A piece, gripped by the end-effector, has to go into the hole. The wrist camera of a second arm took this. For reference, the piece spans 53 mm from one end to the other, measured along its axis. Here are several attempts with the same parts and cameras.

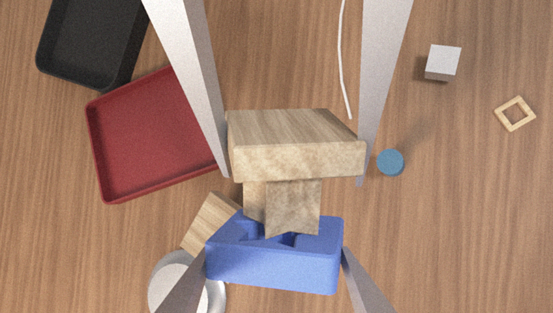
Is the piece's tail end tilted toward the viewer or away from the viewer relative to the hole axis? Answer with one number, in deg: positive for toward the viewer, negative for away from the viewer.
+11.3
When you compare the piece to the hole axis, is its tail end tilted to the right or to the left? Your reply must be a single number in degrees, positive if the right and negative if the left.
+0.7
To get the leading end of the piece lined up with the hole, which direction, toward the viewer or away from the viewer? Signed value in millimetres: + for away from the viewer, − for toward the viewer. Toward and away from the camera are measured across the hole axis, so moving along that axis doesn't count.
-4.0
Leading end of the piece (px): (284, 220)
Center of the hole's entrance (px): (273, 229)
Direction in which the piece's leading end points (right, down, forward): [-0.02, 0.93, 0.38]

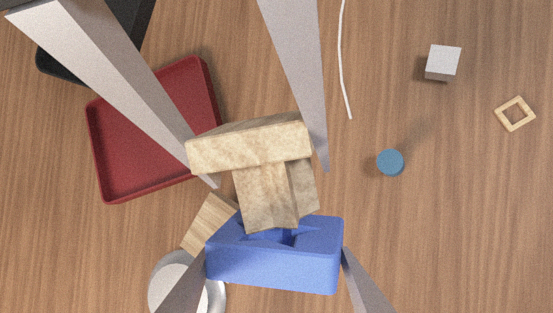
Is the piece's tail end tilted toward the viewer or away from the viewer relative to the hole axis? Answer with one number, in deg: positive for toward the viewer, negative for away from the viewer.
+0.2
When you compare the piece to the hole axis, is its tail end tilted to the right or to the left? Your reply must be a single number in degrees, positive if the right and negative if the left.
-12.6
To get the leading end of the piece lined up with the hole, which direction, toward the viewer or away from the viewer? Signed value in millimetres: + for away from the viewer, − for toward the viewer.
-4.0
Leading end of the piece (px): (279, 219)
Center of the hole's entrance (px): (273, 229)
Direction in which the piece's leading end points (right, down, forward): [0.20, 0.96, 0.19]

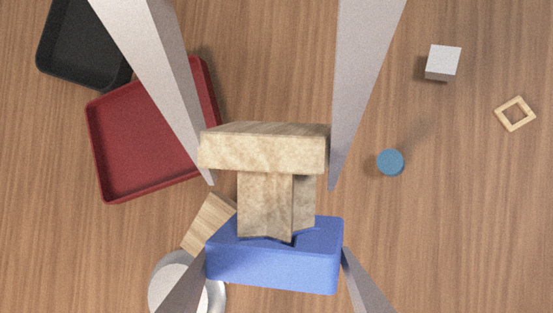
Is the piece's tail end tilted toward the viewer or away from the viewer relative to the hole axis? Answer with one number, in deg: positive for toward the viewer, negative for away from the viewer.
+0.1
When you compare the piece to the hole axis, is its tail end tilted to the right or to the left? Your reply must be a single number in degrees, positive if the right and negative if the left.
+0.1
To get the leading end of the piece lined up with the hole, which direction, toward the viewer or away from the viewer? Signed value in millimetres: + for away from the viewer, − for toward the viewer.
-0.2
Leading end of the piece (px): (272, 228)
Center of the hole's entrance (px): (273, 229)
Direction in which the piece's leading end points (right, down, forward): [-0.02, 0.98, 0.19]

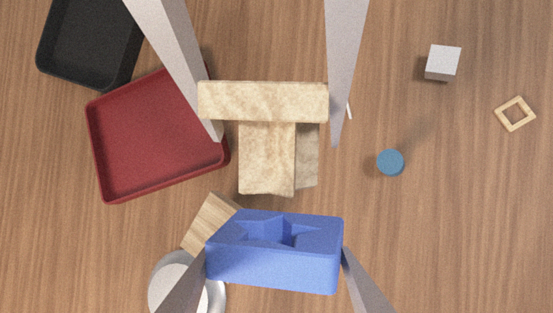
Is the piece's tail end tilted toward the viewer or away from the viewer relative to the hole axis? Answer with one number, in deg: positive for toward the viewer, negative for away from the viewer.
0.0
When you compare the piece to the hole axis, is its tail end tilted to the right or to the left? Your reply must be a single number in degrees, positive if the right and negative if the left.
0.0
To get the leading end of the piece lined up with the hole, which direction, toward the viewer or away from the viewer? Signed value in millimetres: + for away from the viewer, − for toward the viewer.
0.0
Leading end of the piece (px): (274, 187)
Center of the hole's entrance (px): (273, 229)
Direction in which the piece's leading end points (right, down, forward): [-0.02, 0.98, 0.19]

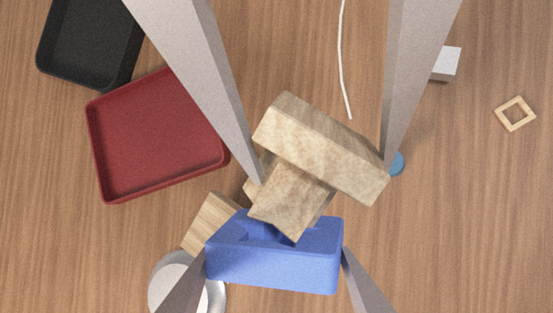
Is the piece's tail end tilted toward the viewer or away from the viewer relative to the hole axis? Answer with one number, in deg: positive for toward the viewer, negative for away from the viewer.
+9.3
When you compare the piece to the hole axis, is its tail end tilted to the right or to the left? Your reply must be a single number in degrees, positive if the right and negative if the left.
+28.6
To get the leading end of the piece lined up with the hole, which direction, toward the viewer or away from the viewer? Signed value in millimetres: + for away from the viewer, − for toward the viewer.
+3.9
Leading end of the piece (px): (274, 215)
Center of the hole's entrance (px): (273, 229)
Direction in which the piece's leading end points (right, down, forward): [-0.49, 0.82, 0.30]

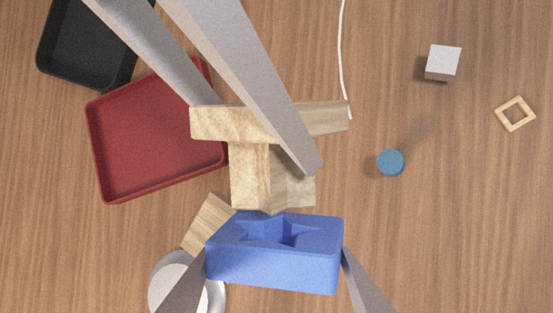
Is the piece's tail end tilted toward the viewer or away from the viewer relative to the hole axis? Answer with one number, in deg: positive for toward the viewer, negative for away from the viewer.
-1.8
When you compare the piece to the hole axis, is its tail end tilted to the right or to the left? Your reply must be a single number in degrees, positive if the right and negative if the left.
-3.1
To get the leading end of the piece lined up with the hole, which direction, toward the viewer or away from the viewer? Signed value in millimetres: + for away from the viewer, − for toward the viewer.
-2.7
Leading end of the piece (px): (274, 205)
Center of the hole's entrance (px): (273, 229)
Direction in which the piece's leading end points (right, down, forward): [0.04, 0.99, 0.16]

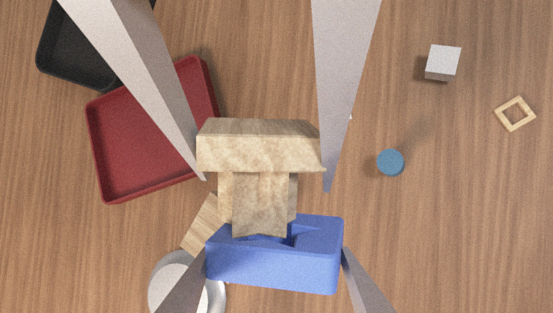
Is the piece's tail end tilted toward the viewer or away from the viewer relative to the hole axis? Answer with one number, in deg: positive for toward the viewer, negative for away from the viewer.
+2.2
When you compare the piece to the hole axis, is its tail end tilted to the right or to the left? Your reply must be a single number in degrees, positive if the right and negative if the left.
+1.0
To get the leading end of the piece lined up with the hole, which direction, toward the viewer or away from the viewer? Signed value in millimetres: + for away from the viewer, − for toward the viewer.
-2.7
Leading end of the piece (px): (257, 225)
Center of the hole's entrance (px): (273, 229)
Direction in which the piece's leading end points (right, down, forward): [-0.03, 0.97, 0.23]

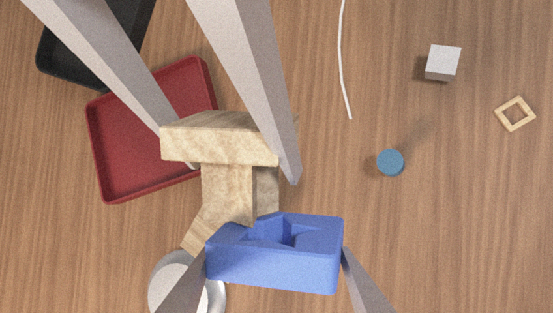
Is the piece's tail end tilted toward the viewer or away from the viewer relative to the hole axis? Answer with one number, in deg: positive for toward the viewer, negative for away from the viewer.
+4.1
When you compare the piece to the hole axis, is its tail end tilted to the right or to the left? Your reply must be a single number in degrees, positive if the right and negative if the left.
-1.2
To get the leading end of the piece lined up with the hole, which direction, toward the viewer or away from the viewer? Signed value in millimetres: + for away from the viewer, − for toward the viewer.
-14.1
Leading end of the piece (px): (238, 214)
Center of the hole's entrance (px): (273, 229)
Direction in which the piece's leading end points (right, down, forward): [0.00, 0.97, 0.26]
